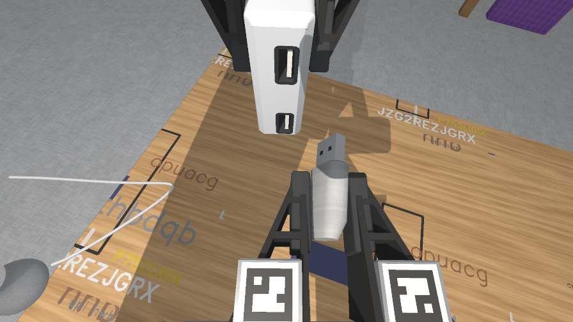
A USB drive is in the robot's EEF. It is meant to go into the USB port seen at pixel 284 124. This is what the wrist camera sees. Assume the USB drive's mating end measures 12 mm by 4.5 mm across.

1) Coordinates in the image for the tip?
(331, 139)

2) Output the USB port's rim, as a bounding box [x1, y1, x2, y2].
[278, 114, 291, 132]

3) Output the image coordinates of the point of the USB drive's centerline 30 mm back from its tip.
(326, 215)

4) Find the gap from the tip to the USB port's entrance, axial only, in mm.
4.9 mm

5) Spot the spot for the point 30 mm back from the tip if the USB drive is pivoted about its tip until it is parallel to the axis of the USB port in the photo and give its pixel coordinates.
(336, 215)

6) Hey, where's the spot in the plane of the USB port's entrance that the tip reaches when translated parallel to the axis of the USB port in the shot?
(330, 128)

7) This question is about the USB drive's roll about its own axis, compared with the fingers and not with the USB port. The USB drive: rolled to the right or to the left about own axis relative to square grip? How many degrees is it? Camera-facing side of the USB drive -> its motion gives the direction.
Right, 28°

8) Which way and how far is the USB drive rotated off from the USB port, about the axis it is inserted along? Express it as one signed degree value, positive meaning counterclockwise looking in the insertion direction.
-28°

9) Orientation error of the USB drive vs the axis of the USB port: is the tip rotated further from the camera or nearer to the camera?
Nearer

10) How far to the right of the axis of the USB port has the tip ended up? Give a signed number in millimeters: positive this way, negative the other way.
18.0

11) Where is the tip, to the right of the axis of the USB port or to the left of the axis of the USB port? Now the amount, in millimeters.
Right, 18.0 mm

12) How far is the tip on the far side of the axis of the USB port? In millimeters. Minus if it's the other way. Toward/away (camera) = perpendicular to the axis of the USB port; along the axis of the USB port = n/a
4.4

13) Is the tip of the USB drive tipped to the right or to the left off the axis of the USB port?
Right
